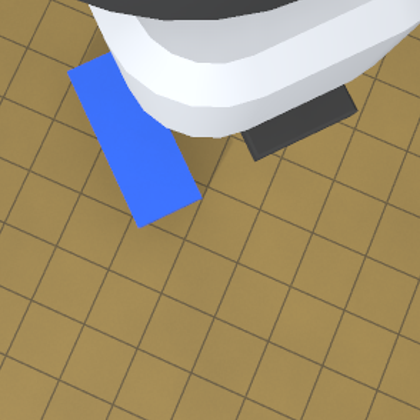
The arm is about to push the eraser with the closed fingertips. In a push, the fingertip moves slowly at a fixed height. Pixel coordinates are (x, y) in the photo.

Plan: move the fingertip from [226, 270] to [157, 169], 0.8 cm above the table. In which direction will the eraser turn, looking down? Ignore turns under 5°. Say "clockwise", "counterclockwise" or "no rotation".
no rotation

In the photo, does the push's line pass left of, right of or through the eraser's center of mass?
Through it

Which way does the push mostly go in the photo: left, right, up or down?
up
